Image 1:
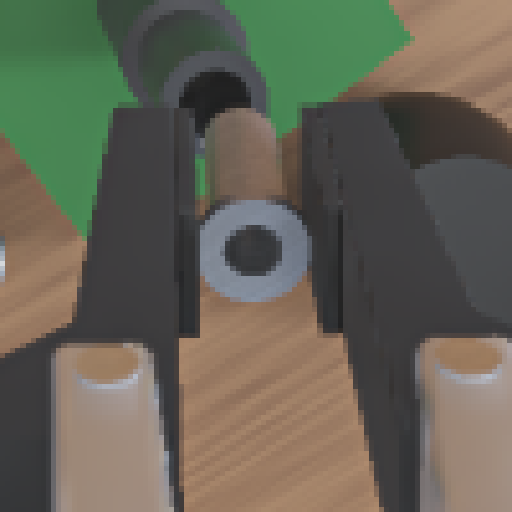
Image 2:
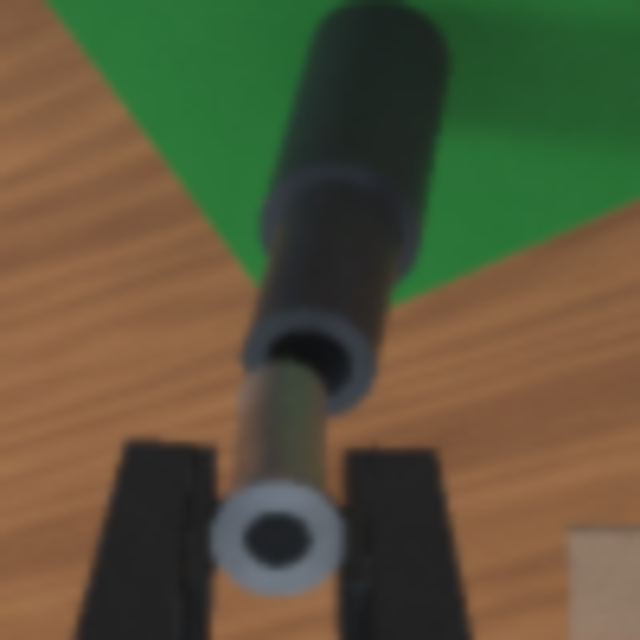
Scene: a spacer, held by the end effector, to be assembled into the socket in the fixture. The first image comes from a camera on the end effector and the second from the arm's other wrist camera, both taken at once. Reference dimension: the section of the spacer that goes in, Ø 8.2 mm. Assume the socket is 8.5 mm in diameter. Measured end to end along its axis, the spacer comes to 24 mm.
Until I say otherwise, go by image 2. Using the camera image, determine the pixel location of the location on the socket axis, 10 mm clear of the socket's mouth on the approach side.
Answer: (293, 429)
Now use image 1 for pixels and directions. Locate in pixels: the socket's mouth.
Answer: (215, 104)
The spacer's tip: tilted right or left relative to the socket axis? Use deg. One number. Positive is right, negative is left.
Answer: +7
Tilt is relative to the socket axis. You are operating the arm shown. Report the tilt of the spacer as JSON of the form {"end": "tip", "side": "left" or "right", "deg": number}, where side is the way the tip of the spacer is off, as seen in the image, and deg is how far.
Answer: {"end": "tip", "side": "right", "deg": 7}
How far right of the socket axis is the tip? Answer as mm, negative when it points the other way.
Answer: +1
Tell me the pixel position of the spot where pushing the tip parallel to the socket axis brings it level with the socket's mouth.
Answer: (226, 120)
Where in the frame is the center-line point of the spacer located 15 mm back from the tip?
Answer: (247, 207)
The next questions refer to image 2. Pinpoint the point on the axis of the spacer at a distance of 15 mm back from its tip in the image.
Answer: (279, 485)
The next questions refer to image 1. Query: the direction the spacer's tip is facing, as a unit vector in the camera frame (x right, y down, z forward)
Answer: [0.00, -0.29, 0.96]
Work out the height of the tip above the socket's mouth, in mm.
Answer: 9
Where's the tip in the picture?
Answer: (239, 141)
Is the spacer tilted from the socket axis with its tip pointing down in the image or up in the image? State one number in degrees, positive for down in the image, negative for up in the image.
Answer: -9
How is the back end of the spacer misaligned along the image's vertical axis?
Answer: Tilted down
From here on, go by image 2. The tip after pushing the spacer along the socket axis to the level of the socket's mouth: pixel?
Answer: (295, 346)
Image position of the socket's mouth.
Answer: (308, 364)
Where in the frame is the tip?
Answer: (282, 401)
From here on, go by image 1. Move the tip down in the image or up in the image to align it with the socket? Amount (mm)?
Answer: 2 mm up
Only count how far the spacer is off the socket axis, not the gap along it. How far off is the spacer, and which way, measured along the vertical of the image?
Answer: 2 mm toward the bottom
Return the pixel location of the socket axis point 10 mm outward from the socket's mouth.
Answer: (230, 128)
